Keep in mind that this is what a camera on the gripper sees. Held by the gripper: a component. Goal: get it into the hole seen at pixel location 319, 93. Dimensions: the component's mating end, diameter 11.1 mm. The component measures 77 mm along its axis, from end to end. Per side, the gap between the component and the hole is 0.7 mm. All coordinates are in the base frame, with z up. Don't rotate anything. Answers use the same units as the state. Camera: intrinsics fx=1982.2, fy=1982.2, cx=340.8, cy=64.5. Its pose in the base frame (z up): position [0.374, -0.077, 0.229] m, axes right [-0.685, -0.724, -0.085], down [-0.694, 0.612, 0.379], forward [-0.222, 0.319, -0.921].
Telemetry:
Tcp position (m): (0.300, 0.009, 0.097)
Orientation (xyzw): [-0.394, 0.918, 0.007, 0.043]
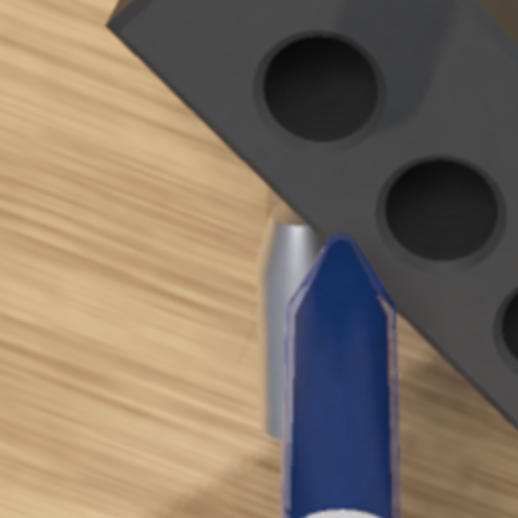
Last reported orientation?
[-0.394, 0.918, 0.007, 0.043]

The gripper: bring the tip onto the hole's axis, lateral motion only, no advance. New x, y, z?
(0.311, 0.002, 0.097)

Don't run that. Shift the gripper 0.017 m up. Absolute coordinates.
(0.300, 0.009, 0.114)
